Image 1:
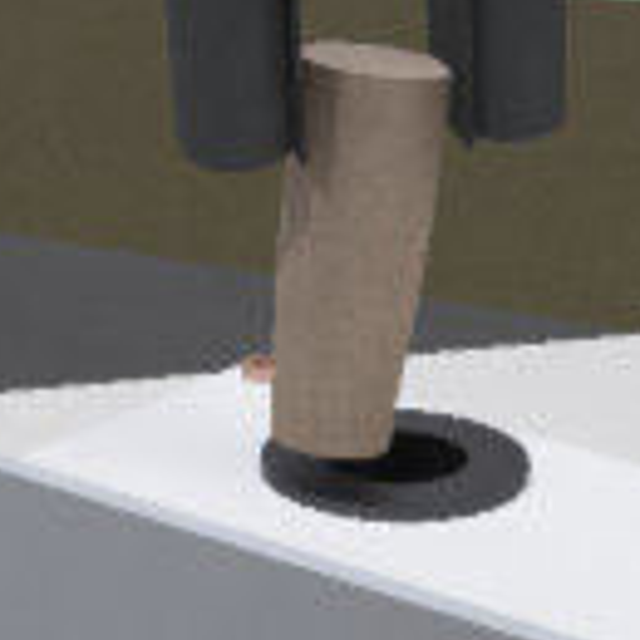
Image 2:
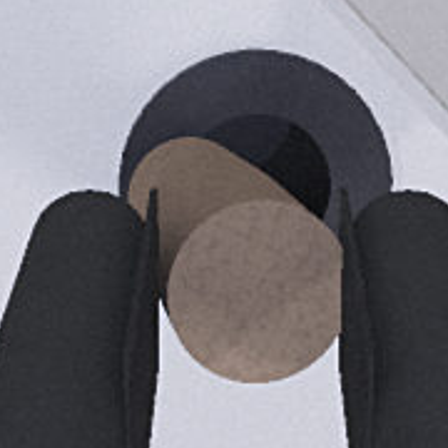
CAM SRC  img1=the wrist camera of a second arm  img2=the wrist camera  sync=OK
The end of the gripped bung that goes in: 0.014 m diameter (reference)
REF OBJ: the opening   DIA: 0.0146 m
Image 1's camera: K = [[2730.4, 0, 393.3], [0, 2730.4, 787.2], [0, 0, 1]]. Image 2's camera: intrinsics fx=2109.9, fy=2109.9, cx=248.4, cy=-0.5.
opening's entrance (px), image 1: [395, 455]
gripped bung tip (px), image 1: [329, 438]
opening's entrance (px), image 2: [256, 187]
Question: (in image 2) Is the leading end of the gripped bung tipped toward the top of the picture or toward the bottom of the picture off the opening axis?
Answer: down
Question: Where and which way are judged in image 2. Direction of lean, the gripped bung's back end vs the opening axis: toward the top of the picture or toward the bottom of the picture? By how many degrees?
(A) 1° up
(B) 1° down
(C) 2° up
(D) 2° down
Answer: C
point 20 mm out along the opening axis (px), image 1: [402, 258]
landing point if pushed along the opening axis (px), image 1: [328, 460]
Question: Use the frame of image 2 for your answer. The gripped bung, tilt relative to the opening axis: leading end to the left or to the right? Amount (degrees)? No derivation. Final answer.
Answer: left, 6°
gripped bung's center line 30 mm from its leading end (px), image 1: [367, 129]
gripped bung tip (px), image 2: [188, 197]
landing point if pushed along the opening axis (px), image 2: [187, 191]
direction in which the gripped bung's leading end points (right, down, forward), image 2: [-0.18, -0.12, 0.98]
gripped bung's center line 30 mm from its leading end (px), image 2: [245, 272]
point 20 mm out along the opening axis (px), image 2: [276, 242]
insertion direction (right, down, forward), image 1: [-0.04, 0.88, 0.48]
